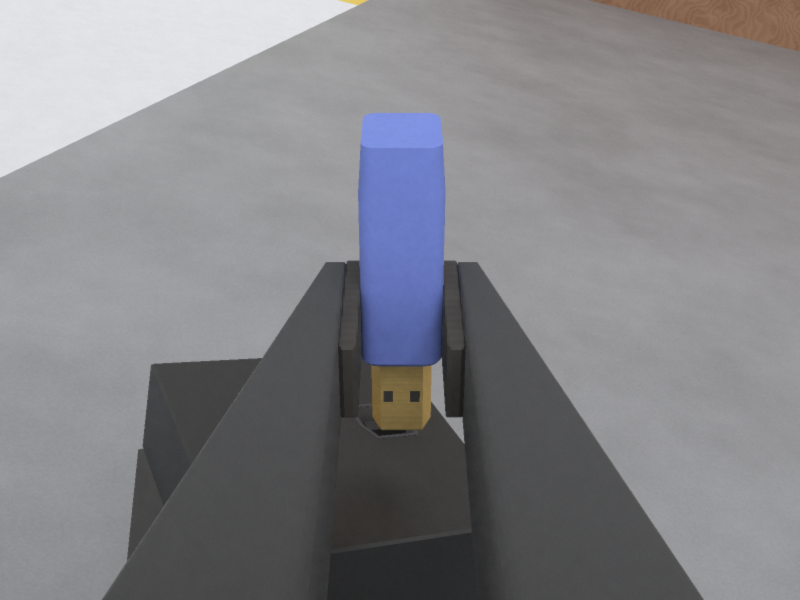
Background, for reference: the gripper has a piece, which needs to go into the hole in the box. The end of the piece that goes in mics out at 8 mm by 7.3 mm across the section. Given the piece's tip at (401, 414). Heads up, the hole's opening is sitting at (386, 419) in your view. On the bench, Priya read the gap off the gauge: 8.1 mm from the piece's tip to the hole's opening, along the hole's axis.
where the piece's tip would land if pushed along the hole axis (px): (390, 462)
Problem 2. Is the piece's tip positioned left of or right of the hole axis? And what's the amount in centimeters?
right, 0.20 cm
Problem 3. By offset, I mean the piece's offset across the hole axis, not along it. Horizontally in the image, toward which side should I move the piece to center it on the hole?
The left.
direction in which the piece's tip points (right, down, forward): [0.00, 0.87, 0.50]
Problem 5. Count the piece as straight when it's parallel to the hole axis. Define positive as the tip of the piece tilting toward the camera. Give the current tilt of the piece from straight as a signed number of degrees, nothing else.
-5
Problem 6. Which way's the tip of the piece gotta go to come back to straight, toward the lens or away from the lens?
Toward
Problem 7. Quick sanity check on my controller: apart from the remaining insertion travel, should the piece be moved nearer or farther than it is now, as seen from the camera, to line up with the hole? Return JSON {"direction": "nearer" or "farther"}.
{"direction": "farther"}
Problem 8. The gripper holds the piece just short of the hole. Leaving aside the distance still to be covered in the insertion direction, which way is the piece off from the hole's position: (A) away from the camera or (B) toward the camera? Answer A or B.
B
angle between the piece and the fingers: 90°
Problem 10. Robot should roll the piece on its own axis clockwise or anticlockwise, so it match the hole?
anticlockwise
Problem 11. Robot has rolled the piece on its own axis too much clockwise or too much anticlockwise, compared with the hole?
clockwise
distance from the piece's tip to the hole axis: 1.07 cm
